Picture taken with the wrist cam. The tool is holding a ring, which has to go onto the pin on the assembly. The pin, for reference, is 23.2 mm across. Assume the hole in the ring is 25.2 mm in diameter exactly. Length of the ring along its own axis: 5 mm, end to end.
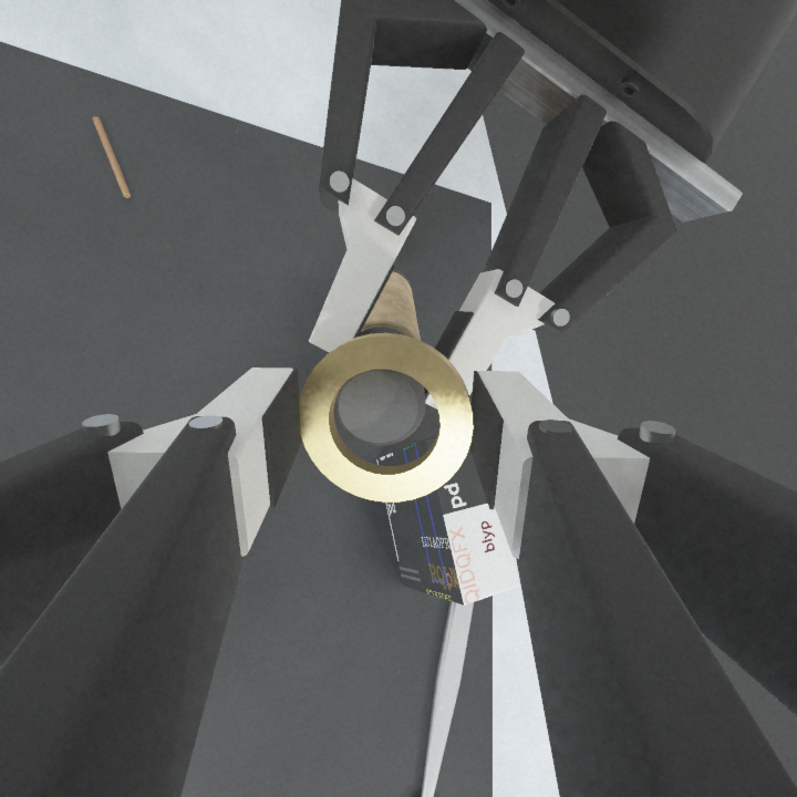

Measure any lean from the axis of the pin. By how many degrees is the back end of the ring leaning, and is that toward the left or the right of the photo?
8°, toward the left.
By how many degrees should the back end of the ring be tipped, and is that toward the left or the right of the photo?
8°, toward the right.
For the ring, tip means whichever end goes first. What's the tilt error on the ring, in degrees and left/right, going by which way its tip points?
8° right
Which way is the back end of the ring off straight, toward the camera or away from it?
Toward the camera, by 5°.
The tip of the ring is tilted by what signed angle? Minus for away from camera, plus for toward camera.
-5°
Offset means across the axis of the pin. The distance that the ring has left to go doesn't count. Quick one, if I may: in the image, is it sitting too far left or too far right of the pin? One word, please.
right
